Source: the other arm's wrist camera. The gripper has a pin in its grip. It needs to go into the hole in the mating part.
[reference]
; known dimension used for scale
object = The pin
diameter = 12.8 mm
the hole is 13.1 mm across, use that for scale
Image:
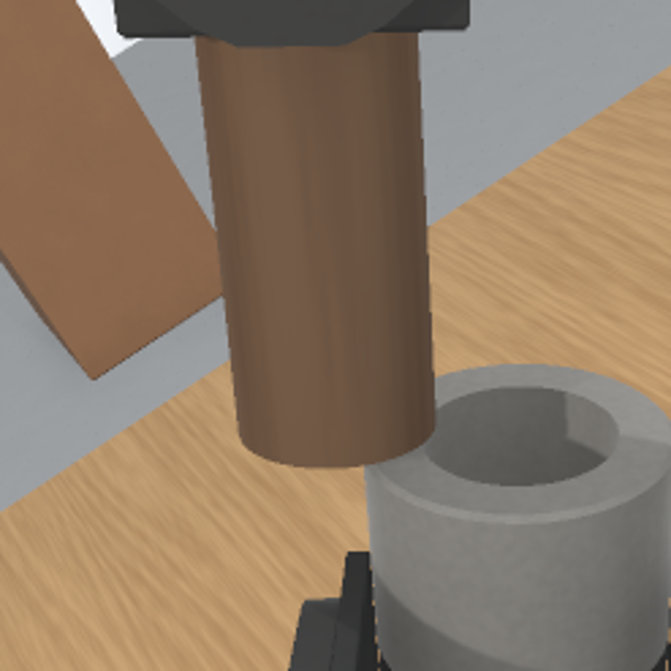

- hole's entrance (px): [519, 434]
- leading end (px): [337, 425]
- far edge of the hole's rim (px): [513, 386]
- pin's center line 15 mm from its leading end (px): [319, 198]
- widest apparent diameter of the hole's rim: 200 px
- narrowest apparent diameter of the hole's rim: 99 px
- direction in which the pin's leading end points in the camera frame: [0.01, 0.84, 0.54]
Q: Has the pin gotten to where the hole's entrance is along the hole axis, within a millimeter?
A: yes
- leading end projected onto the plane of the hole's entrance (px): [338, 434]
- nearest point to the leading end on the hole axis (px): [519, 425]
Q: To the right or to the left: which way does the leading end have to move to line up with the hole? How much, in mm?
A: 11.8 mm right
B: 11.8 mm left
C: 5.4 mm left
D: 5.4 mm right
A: A
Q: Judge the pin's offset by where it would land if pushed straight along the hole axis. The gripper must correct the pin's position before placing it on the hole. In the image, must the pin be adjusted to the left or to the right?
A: To the right
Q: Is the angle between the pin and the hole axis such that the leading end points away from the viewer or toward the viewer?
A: toward
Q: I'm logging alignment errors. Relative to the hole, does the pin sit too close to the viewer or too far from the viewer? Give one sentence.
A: It sits too far from the viewer.
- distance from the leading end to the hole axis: 11.8 mm
